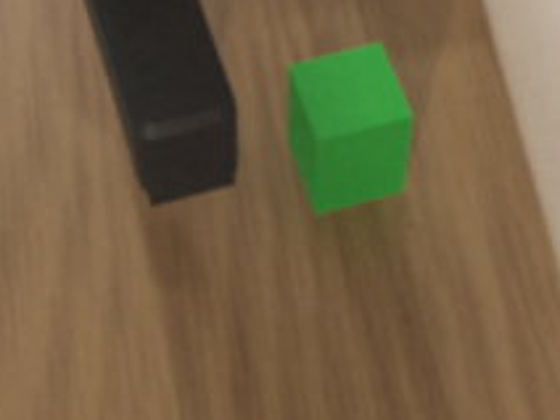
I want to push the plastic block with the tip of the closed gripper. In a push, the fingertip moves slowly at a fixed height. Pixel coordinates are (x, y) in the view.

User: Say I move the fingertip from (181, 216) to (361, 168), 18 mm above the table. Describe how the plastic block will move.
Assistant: It slides, and turns counterclockwise by about 35° (seen from above).
